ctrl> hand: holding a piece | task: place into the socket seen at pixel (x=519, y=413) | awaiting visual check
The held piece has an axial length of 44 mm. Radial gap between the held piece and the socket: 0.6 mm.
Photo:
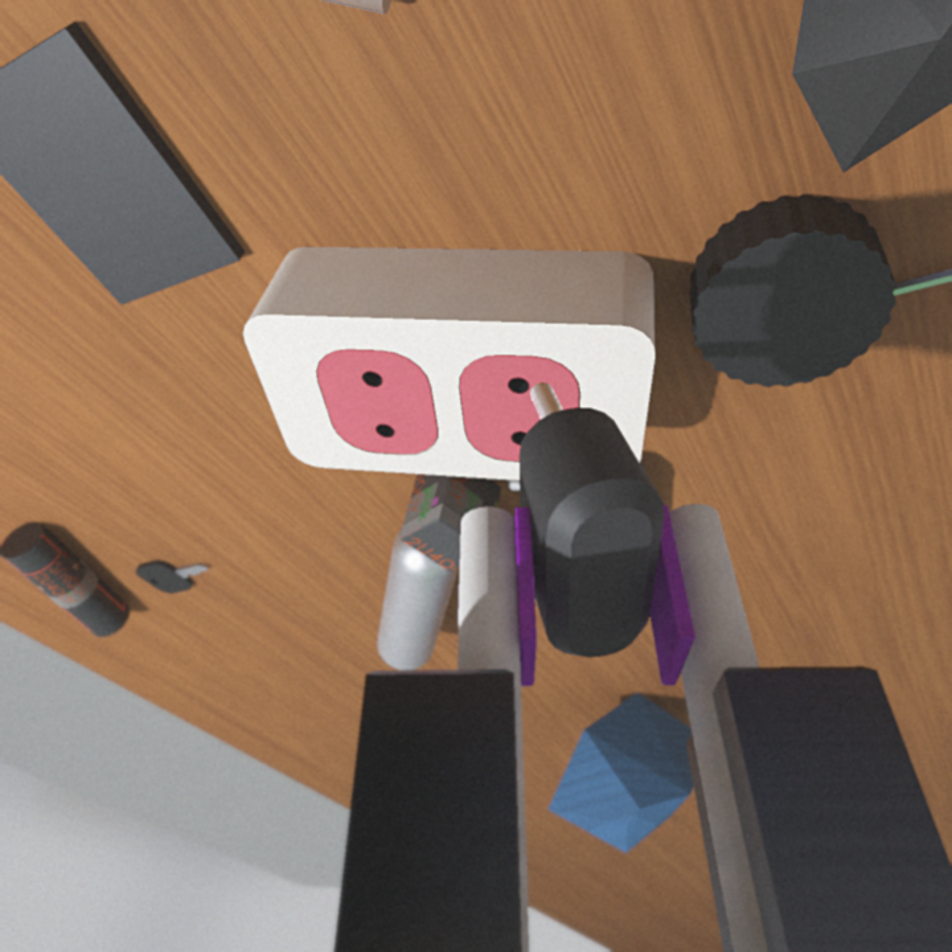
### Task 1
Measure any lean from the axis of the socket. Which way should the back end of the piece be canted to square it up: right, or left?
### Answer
It should be canted left.
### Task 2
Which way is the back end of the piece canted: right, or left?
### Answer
It's canted right.
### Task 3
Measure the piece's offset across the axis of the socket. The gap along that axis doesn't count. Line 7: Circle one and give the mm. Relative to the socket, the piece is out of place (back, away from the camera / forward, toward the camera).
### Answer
Forward, toward the camera, 28.4 mm
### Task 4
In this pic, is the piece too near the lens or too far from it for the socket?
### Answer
Too near
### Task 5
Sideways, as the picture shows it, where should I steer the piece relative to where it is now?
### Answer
Further left
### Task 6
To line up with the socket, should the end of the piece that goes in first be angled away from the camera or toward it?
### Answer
toward
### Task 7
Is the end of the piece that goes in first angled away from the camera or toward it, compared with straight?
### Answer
away
